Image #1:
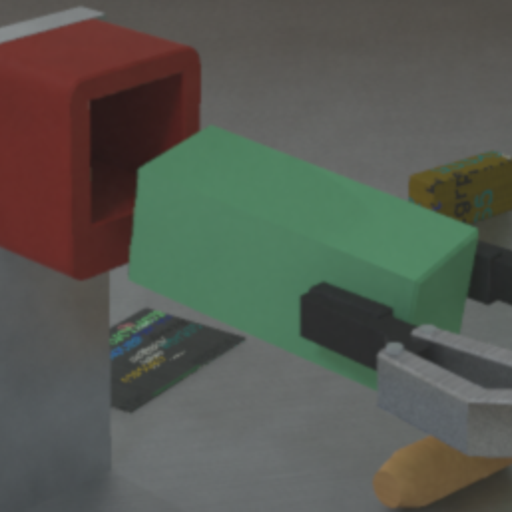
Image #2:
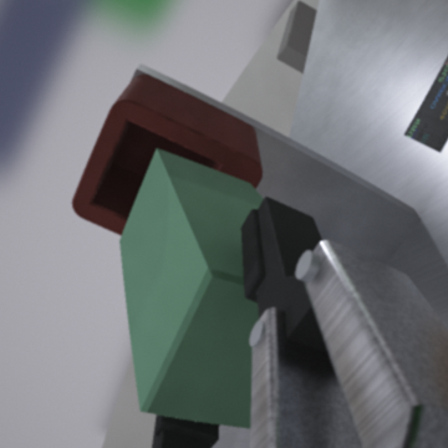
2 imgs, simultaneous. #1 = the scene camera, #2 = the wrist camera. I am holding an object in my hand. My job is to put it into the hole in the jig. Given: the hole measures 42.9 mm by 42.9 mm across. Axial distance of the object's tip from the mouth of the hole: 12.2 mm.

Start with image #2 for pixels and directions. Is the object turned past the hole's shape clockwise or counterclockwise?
counterclockwise
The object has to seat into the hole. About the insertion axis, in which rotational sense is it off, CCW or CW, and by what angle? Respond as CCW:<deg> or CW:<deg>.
CCW:2.3
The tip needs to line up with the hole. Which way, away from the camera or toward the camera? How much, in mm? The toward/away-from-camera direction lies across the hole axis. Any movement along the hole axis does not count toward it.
Toward, 3 mm
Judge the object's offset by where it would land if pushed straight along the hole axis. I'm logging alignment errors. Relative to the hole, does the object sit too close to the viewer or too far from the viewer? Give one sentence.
It sits too far from the viewer.
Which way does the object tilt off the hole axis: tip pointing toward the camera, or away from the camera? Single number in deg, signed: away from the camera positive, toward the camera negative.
9.5
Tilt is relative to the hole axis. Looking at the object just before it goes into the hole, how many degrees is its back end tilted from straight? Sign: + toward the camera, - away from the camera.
+9.5°
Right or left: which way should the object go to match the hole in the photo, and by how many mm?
Left, 15 mm
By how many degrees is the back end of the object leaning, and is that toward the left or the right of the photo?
11.6°, toward the right.
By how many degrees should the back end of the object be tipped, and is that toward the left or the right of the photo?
11.6°, toward the left.
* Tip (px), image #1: (167, 200)
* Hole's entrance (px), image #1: (139, 148)
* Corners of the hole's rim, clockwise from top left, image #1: (91, 101), (184, 73), (184, 191), (93, 225)
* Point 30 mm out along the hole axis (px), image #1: (204, 170)
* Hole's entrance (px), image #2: (153, 184)
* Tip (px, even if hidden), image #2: (184, 210)
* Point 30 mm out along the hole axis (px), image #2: (143, 218)
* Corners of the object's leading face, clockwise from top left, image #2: (158, 151), (245, 183), (207, 263), (123, 238)
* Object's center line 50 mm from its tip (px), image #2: (208, 267)
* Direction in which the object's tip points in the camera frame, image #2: [-0.24, -0.42, 0.88]
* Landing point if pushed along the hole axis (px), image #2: (186, 197)
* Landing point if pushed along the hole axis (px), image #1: (141, 190)
